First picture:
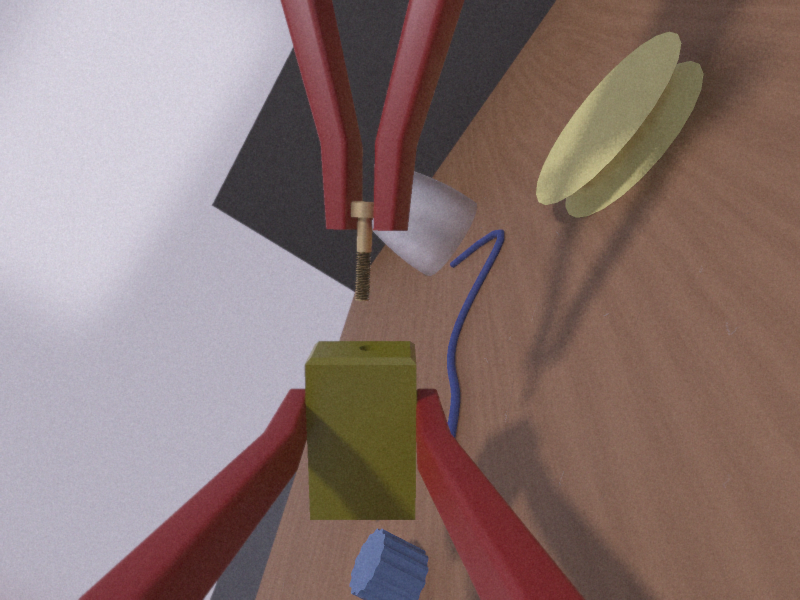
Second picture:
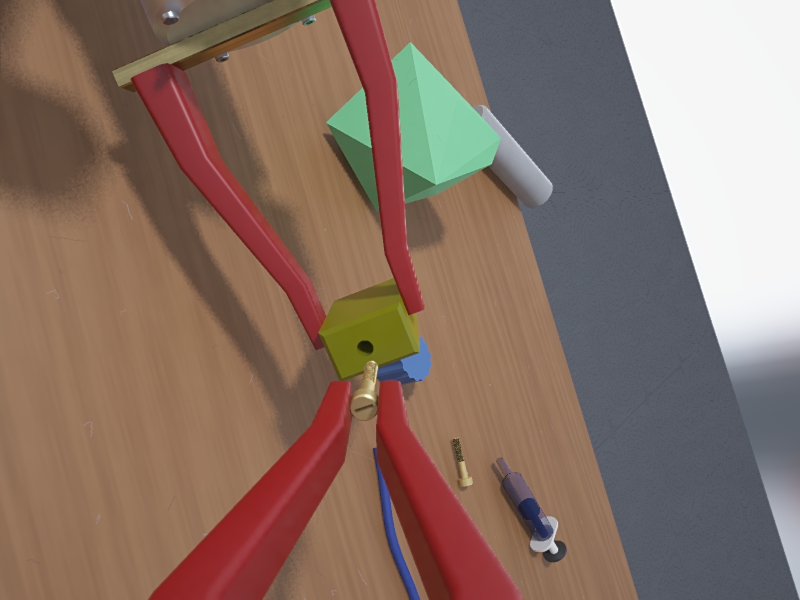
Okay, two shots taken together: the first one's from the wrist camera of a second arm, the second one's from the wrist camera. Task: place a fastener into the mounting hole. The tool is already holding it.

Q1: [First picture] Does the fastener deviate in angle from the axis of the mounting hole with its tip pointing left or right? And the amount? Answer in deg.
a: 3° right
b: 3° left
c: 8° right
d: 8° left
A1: b

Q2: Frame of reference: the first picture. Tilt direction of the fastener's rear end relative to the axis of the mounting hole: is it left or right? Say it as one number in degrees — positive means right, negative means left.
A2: 3

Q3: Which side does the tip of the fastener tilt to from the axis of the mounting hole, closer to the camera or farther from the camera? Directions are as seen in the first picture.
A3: Closer

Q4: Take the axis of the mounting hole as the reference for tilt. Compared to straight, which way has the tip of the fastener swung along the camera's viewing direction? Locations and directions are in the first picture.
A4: Toward the camera

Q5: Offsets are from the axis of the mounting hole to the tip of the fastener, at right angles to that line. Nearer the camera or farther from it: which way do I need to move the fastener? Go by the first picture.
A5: Nearer the camera.

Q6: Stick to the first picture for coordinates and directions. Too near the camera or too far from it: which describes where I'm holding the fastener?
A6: Too far from it.
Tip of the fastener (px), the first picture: (362, 299)
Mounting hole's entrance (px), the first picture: (369, 347)
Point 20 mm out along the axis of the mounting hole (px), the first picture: (368, 273)
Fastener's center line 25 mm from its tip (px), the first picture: (365, 204)
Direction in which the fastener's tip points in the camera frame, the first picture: [-0.05, 0.99, 0.15]
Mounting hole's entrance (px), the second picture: (365, 348)
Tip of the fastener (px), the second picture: (371, 366)
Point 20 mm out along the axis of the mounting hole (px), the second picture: (360, 370)
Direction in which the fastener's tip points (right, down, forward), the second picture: [0.03, -0.30, 0.95]
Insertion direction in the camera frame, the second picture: [0.00, -0.24, 0.97]
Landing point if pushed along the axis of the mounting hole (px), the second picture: (373, 353)
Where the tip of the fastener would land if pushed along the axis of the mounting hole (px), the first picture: (363, 345)
